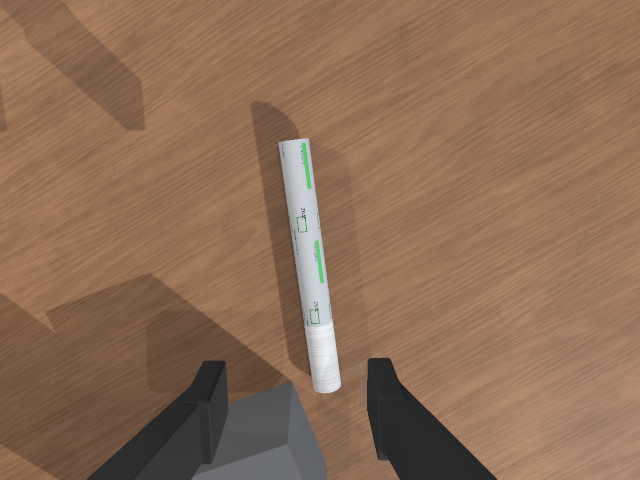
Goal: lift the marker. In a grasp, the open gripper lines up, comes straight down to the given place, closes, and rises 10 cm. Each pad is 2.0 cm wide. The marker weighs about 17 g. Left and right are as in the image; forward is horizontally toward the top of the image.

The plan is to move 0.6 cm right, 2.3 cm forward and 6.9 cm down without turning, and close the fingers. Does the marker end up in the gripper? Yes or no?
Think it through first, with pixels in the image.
Open fingertips: [260, 279] and [363, 278]
Their height above the table: 1.9 cm
Way in: clear.
Between the pads: nothing. They close 0.3 cm short of it.
Answer: No

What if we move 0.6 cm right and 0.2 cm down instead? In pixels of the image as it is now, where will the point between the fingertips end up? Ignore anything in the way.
[312, 383]
